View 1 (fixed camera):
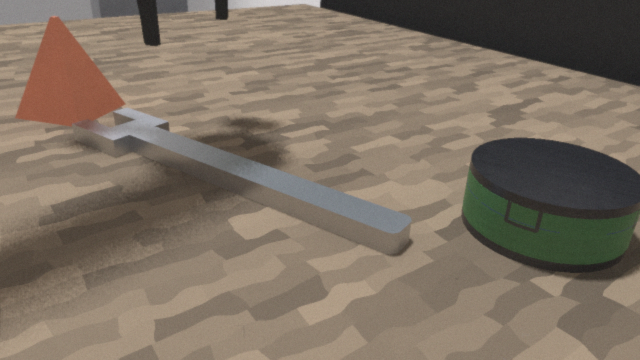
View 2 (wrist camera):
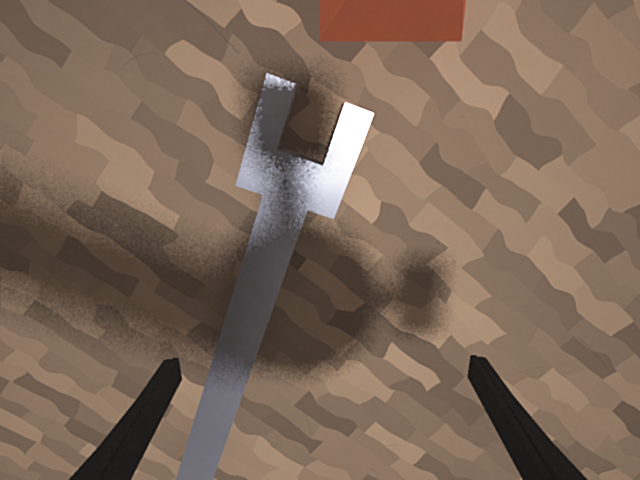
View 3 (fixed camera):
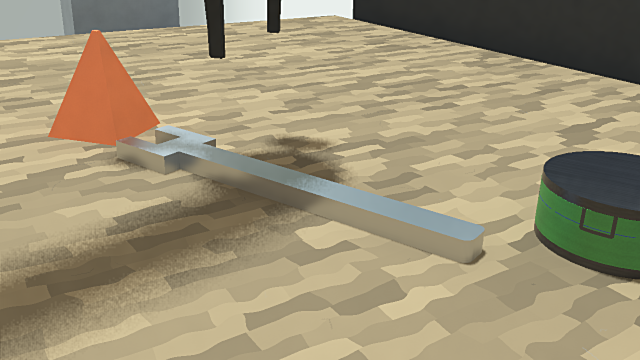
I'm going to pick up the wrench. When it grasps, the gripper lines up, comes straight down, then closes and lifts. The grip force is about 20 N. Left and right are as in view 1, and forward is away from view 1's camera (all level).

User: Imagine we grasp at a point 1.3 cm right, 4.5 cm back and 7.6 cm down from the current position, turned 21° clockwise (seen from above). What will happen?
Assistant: It's held firmly, and lifts cleanly.
